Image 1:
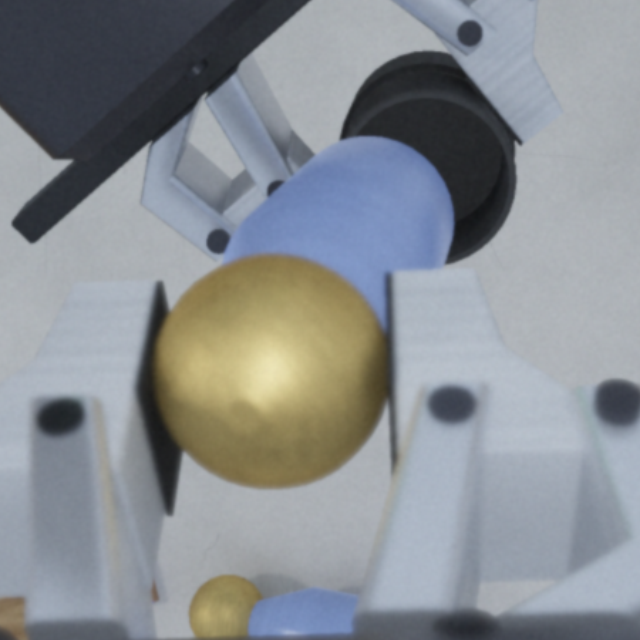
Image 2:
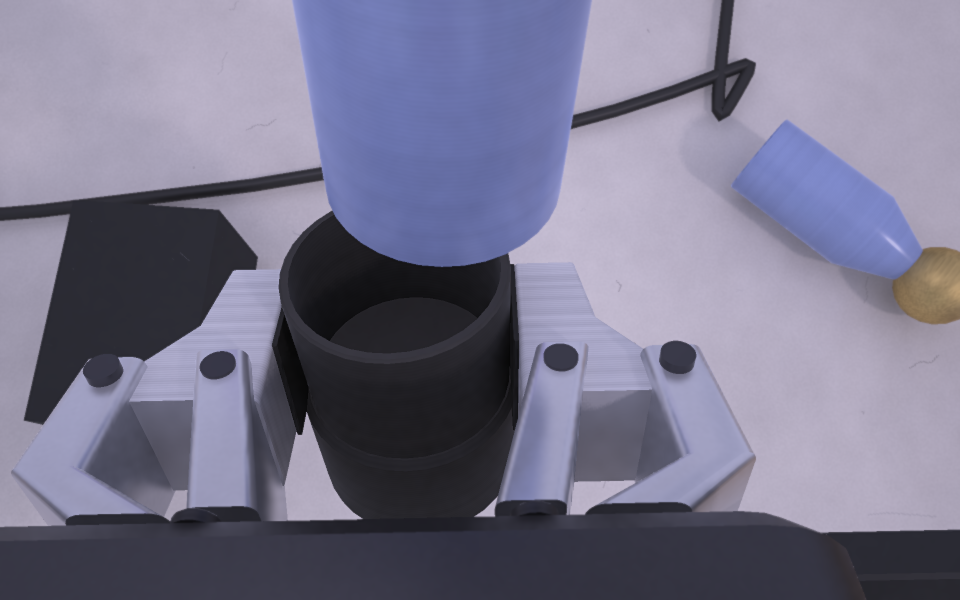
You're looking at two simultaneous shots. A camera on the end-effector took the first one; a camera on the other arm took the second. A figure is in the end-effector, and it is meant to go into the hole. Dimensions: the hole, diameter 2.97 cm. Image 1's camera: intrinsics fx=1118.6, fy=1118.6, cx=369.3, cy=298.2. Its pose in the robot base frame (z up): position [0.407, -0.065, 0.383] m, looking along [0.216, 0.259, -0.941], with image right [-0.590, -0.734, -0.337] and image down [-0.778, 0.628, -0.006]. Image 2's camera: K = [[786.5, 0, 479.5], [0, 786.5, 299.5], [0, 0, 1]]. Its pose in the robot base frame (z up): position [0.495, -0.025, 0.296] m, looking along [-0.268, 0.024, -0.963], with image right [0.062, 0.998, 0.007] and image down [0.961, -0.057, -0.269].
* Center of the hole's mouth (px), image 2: [394, 268]
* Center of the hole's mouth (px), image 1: [425, 181]
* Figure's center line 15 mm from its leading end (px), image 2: [443, 72]
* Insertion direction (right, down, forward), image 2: [0.02, 0.65, 0.76]
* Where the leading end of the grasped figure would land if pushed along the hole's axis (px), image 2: [452, 289]
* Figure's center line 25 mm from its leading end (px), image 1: [344, 259]

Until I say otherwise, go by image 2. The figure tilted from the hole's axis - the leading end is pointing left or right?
Left

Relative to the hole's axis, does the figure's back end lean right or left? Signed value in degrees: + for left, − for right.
-3
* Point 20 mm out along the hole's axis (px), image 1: [424, 209]

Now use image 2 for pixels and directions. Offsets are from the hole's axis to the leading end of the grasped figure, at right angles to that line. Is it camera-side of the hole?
Yes.

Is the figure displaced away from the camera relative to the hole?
No
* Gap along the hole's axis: 20 mm
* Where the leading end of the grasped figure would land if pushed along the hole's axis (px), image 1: [376, 191]

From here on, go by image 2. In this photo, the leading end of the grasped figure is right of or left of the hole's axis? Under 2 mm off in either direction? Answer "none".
Right

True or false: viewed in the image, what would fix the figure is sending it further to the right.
False
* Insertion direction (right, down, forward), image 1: [0.05, -0.32, 0.95]
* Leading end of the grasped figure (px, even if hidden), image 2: [443, 177]
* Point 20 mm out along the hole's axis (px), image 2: [377, 154]
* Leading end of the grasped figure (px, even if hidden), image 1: [370, 219]

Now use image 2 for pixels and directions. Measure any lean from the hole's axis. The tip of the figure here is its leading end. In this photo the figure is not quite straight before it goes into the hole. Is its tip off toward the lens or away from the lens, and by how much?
Away from the lens, 5°

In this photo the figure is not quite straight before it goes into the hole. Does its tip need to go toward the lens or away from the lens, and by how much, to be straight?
Toward the lens, 5°
